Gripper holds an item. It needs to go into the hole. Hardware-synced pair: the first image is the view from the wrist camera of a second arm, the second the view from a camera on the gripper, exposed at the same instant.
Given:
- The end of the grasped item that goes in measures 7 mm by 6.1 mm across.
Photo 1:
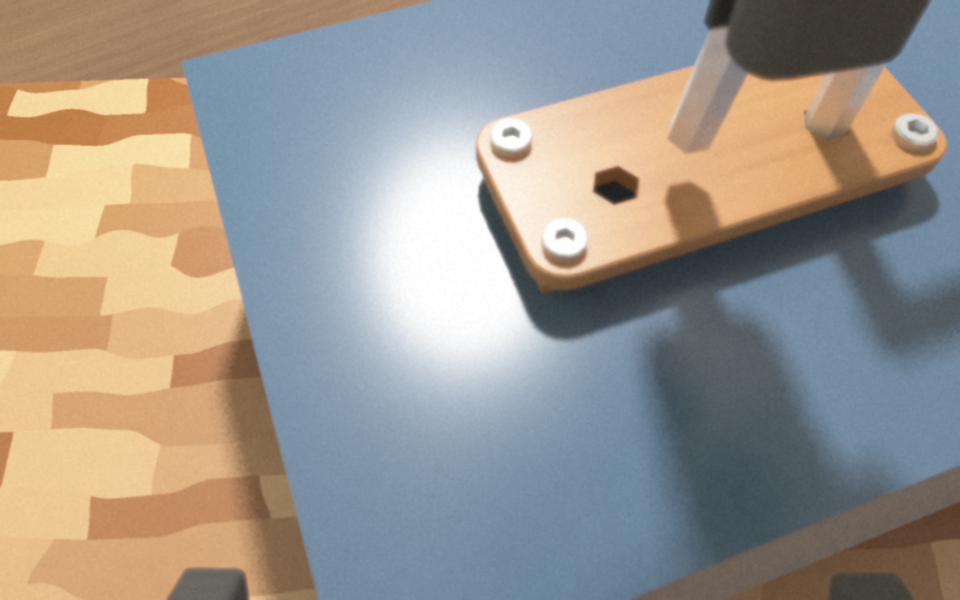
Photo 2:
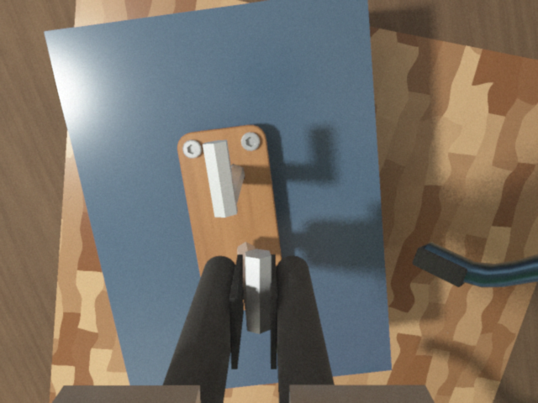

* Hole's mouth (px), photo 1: (616, 185)
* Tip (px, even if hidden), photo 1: (689, 136)
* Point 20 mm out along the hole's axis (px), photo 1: (639, 85)
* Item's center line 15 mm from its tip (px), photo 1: (722, 65)
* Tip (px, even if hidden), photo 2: (245, 250)
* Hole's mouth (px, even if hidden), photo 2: (249, 268)
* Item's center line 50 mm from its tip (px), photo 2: (259, 320)
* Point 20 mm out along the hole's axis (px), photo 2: (246, 292)
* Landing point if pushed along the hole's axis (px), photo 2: (246, 243)
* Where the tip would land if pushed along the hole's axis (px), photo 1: (678, 169)
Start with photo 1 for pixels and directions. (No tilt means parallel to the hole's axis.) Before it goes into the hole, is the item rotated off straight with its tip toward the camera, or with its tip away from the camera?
It's rotated with its tip away from the camera.
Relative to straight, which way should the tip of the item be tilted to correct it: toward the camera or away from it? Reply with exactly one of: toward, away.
toward
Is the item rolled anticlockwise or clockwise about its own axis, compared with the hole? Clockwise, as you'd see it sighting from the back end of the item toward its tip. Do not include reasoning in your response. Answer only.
Clockwise
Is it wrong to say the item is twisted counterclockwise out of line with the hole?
Yes
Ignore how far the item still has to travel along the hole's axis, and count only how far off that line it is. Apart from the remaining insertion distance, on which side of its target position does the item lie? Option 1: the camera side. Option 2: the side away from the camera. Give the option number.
2
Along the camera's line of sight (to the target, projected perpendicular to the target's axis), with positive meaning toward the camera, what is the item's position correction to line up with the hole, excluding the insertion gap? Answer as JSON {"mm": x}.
{"mm": 6}
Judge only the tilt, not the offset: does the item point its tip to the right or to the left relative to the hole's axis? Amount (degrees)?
Left, 4°
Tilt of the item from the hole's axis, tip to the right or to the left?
Left
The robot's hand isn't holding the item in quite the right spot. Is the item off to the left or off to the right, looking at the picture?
It's off to the right.
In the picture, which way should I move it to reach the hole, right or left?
left
